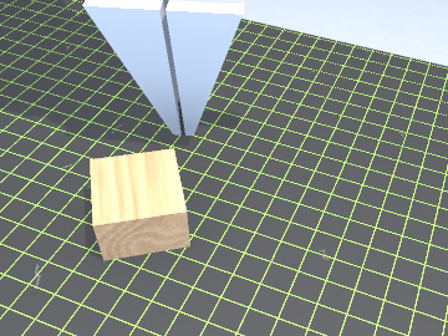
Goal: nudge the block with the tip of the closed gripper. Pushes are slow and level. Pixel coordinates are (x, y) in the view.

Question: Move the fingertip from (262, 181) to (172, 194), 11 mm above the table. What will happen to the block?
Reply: It slides along with almost no turn.

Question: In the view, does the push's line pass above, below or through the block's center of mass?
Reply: Through it

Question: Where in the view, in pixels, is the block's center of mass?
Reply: (140, 202)

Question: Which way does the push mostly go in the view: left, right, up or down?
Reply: left
